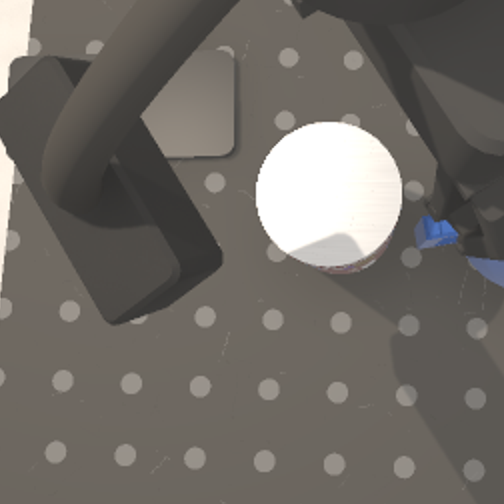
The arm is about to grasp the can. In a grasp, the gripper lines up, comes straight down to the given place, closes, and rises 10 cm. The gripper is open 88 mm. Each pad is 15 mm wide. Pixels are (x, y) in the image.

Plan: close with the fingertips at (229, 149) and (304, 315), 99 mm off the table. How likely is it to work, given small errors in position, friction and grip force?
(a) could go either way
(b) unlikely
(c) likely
b
